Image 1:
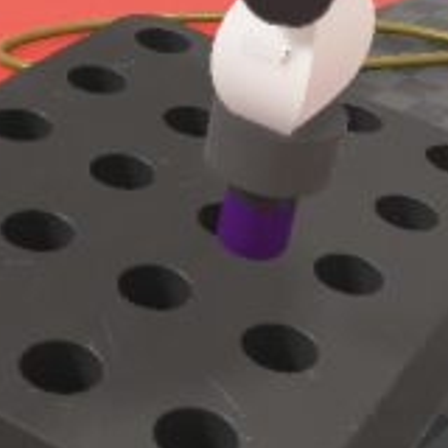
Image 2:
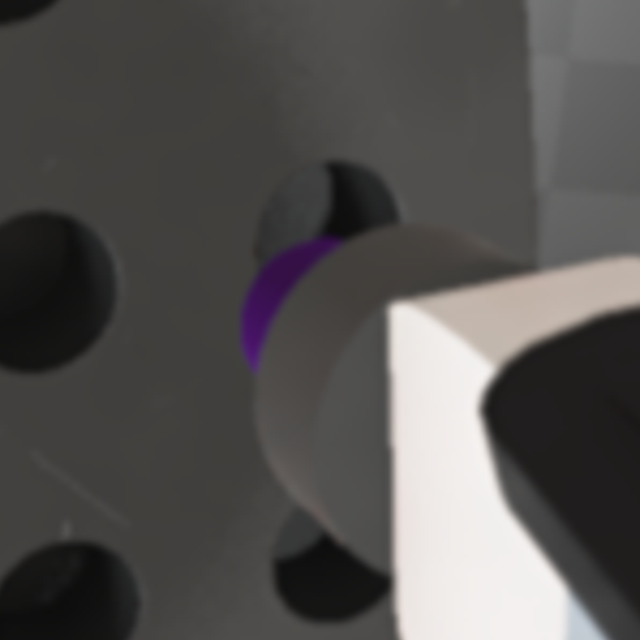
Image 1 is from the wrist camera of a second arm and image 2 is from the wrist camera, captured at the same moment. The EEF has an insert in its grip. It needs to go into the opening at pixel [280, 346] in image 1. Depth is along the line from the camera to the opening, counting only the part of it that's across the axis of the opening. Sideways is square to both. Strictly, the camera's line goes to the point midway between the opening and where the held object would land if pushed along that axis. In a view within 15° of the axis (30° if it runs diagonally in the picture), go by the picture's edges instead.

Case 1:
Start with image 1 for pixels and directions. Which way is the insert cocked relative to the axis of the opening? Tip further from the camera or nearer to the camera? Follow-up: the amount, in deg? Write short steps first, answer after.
If it were straight, the insert would be seen about 57° from end-on
It's seen about 57° from end-on
Its rear end leans 57 - 57 = 0°
Final answer: 0 degrees
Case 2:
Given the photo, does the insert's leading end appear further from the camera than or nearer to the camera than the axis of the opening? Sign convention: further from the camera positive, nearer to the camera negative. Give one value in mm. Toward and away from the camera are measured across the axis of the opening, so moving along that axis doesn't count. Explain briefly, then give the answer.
Image 1: tip at (252, 240), opening at (280, 346)
Image 2: tip at (311, 315), opening at (331, 241)
Let g be the gap along the axis, d the offset away from image 1's camera, and s the offset to the right in image 1
s ≈ -9.3 mm
In image 1 it looks 17.1 mm out along the axis: 0.79 g + 0.61 d + 0.01 s = 17.1
In image 2 it looks 1.6 mm out along the axis: 0.47 g - 0.75 d + 0.48 s = 1.6
Solving: g = 18.9 mm, d = 3.7 mm
Final answer: 3.7
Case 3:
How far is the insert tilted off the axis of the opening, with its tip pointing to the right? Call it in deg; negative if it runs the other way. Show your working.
Tip at (252, 240)
30 mm back along its center line: (284, 92)
If it were straight, that would be at (284, 92)
The difference has a component of 0.0 px to the left
At about 6.05 px/mm, that's 0.0 / 6.05 = 0.0 mm
Its rear end leans asin(0.0 / 30) = 0° that way
Final answer: 0
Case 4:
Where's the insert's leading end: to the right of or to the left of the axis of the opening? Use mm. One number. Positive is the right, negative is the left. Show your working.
Tip at (252, 240), opening at (280, 346)
Gap along the axis ≈ 18.8 mm
Pushed straight in, it lands at (234, 323)
Its miss has a component of 50.1 px to the left
Scale that way ≈ 5.39 px/mm
Offset = 50.1 / 5.39 = 9.3 mm
Final answer: -9.3
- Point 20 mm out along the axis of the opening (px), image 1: (302, 258)
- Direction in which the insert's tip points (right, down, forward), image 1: [-0.17, 0.80, 0.58]
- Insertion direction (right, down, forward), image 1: [-0.17, 0.80, 0.58]
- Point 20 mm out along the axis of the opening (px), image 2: (430, 300)
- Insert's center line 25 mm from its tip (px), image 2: (452, 414)
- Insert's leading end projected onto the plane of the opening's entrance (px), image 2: (227, 257)
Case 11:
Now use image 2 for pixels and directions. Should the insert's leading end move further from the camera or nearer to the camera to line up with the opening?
Further
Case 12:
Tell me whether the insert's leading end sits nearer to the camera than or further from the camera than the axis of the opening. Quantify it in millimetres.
Nearer, 7.9 mm
